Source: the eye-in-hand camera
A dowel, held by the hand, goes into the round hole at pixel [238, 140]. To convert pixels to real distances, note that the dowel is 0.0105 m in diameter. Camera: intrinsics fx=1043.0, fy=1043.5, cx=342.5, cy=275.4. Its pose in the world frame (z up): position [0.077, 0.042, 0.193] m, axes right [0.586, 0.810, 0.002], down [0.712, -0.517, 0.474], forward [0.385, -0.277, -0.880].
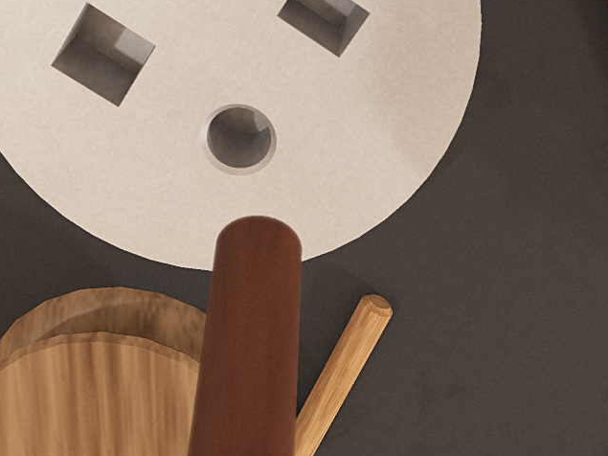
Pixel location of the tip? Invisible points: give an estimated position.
[259, 245]

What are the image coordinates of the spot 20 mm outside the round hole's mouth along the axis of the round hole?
[227, 186]

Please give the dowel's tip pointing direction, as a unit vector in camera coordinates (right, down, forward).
[0.00, -0.66, 0.75]

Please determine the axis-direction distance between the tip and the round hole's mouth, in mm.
56.3 mm

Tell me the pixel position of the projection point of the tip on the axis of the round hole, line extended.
[199, 301]

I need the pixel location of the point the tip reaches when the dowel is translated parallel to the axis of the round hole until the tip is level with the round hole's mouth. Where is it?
[281, 97]

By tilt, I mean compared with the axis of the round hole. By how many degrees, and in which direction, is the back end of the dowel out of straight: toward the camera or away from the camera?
13°, away from the camera

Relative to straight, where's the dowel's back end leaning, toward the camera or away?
It's leaning away from the camera.

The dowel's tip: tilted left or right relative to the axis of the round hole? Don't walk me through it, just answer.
Left

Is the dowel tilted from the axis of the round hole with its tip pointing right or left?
Left

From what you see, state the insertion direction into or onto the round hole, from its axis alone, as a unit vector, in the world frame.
[0.00, 0.00, -1.00]

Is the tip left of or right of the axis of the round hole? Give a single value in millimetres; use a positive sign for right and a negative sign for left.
5.9

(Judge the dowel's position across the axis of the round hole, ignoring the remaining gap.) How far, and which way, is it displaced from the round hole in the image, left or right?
5.9 mm right

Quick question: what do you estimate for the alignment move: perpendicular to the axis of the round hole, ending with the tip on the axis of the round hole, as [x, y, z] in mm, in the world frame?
[1.7, -10.9, 0.0]

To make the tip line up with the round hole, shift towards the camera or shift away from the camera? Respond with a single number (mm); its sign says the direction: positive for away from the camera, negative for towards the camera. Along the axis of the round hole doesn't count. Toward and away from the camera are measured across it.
9.3

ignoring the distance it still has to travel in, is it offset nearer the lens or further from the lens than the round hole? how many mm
nearer the lens, 9.3 mm
